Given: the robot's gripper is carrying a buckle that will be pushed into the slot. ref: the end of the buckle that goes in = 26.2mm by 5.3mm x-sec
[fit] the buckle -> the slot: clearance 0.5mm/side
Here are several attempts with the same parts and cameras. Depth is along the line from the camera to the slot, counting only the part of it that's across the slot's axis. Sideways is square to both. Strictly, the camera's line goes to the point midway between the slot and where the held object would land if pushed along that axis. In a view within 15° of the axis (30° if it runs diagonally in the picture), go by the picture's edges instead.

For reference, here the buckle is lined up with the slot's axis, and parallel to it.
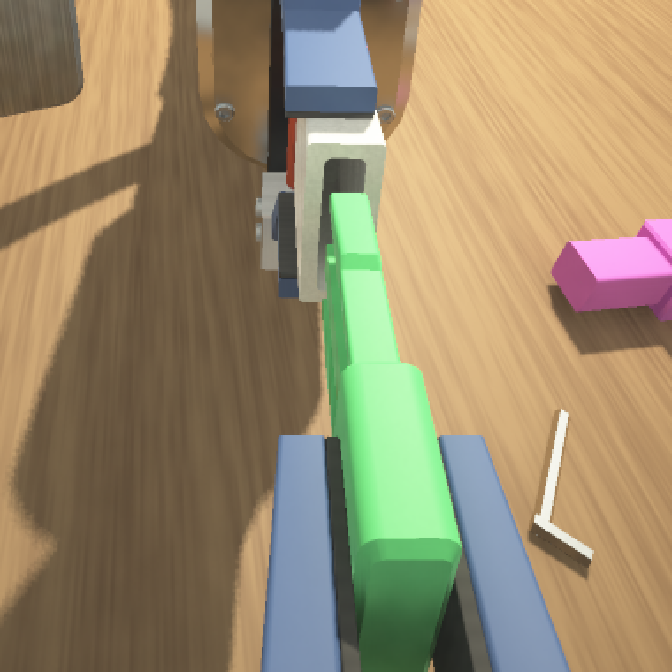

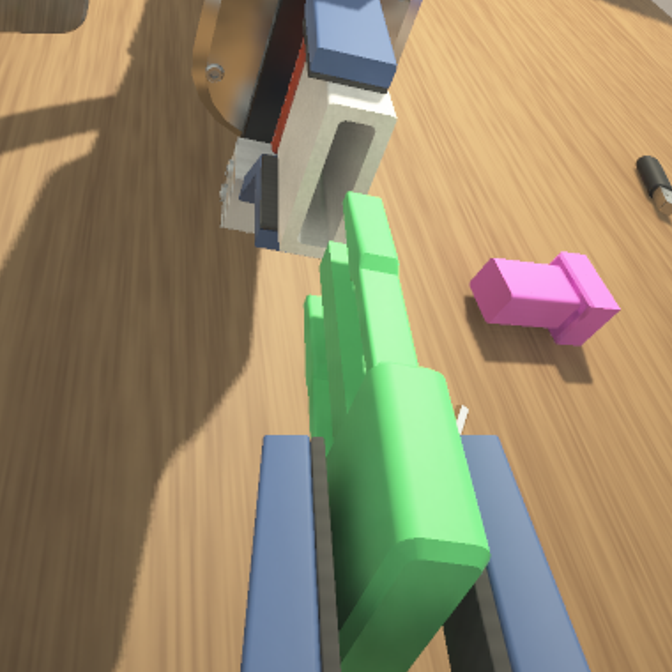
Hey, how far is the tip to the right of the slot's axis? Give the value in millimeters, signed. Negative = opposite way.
0

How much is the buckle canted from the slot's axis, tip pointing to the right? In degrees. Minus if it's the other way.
0

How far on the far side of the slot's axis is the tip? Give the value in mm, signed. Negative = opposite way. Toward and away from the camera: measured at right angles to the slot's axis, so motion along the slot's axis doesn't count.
0

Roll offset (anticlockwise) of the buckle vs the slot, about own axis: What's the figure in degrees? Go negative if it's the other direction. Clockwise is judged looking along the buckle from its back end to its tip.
0
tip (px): (340, 254)
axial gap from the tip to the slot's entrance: 15 mm

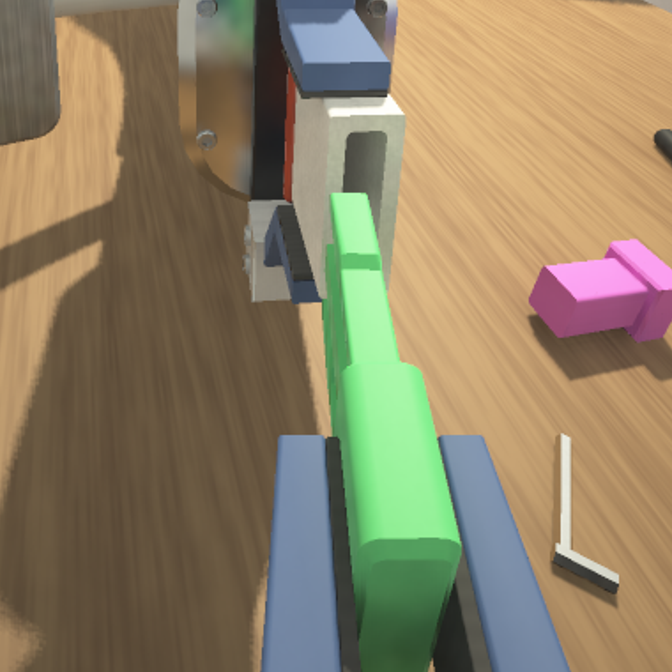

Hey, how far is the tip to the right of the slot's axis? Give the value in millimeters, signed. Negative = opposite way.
-5

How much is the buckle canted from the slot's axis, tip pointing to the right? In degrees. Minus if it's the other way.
9

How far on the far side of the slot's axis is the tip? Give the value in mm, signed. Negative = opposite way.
3

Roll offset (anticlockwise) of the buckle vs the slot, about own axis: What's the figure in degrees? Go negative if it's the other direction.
1
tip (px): (343, 254)
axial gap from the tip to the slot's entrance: 5 mm

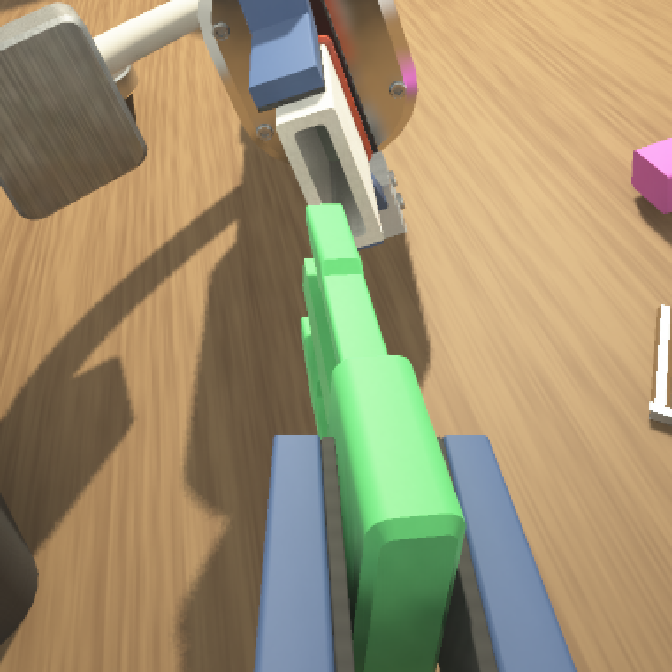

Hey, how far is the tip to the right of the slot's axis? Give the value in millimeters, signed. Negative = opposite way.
-3

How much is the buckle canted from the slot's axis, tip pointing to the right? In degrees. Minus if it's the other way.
-6

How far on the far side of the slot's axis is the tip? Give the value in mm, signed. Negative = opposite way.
-5

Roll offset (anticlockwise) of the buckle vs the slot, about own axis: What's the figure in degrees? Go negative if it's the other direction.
-22
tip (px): (320, 269)
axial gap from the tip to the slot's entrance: 28 mm

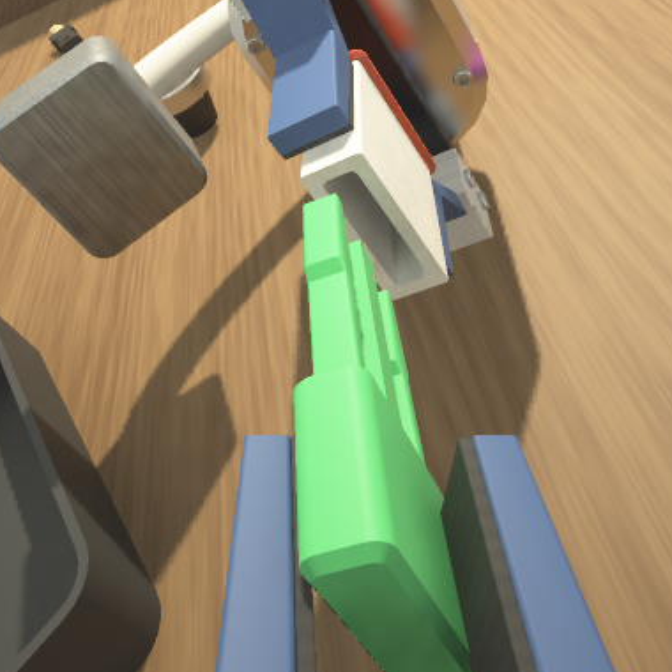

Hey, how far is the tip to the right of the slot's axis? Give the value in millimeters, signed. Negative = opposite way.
-5

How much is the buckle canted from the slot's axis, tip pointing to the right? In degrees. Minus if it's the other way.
-6

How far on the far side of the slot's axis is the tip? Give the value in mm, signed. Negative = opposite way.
-7

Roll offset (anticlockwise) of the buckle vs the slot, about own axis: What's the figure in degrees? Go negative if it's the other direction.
-8
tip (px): (349, 255)
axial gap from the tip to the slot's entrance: 12 mm

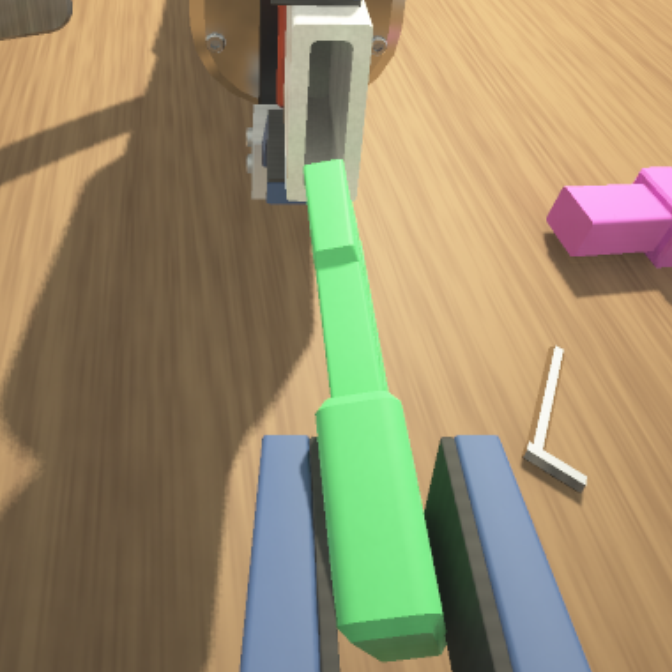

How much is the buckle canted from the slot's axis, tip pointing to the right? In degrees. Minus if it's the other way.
-1

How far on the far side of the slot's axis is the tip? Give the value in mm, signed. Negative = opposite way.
7

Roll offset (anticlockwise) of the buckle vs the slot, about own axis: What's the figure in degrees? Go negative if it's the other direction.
14
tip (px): (335, 210)
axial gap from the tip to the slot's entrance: 13 mm

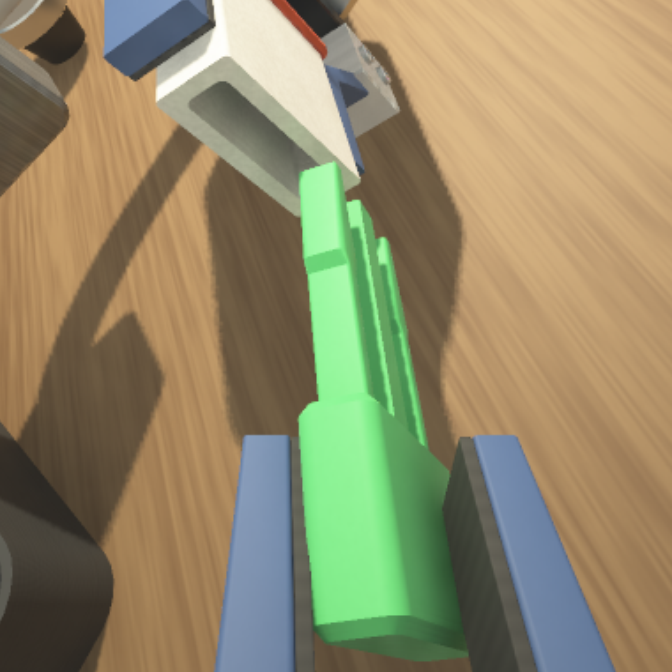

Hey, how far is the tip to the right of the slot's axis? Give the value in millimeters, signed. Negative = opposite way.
9

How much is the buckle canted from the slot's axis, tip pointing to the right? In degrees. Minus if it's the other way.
6

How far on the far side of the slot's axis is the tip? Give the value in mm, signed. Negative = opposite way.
12

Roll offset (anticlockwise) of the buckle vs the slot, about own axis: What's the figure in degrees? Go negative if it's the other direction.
-10
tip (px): (347, 211)
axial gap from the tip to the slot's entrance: 5 mm

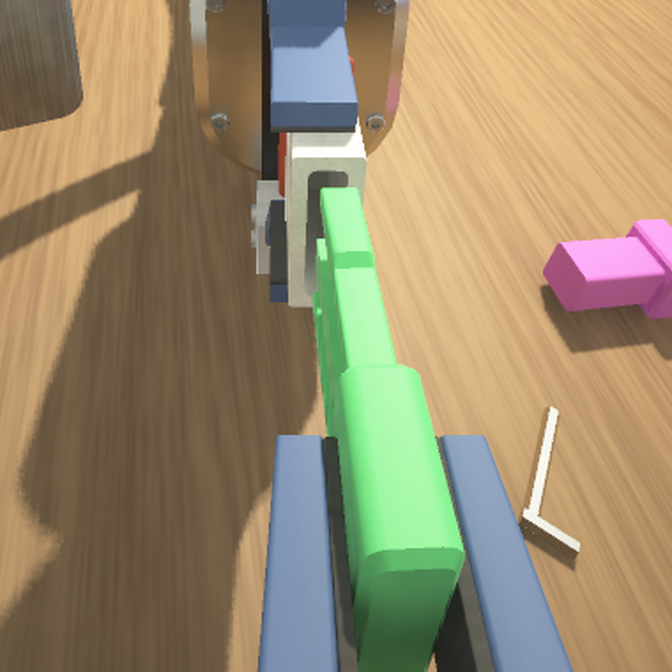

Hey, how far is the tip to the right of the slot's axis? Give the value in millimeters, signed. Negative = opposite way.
1

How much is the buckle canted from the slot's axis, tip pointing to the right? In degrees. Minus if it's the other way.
-2

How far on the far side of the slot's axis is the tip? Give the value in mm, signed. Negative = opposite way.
-6

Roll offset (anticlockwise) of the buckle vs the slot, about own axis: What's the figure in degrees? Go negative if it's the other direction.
-1
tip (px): (333, 248)
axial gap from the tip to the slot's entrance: 9 mm
